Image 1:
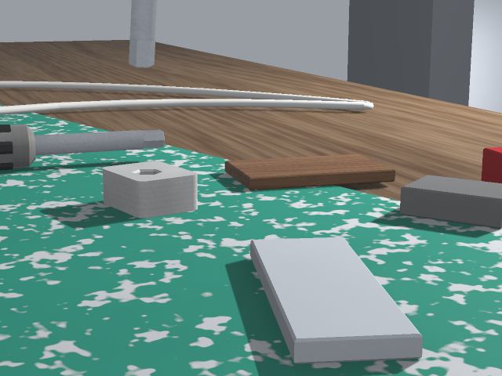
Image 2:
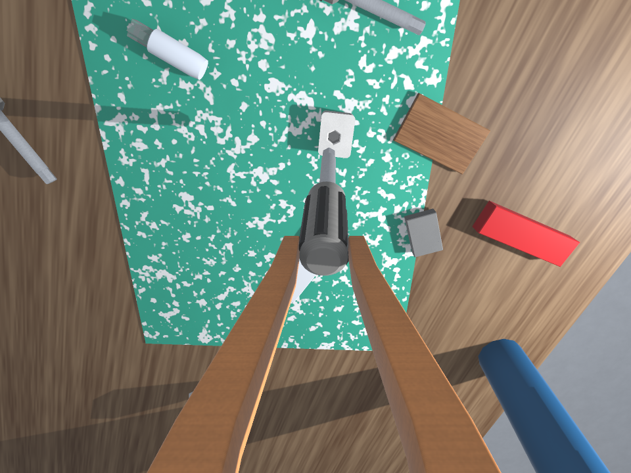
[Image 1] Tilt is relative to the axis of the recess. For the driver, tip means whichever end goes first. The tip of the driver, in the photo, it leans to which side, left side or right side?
left
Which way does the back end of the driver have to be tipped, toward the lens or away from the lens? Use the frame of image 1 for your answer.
Away from the lens
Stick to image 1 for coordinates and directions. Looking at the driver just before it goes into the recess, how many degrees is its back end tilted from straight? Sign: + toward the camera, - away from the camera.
+8.8°
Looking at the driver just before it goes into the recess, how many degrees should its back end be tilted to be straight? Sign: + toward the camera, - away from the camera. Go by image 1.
-8.8°
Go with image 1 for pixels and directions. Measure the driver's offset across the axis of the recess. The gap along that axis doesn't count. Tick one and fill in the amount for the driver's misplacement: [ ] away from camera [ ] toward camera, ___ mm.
Toward camera, 6 mm
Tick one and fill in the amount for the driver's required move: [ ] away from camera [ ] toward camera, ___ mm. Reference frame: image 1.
Away from camera, 6 mm
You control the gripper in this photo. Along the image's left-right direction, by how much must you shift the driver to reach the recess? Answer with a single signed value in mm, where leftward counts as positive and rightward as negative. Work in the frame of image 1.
-1 mm
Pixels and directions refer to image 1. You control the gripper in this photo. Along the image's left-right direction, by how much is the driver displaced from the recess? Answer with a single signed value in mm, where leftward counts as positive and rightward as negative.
+1 mm
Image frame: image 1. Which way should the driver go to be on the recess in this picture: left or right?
right
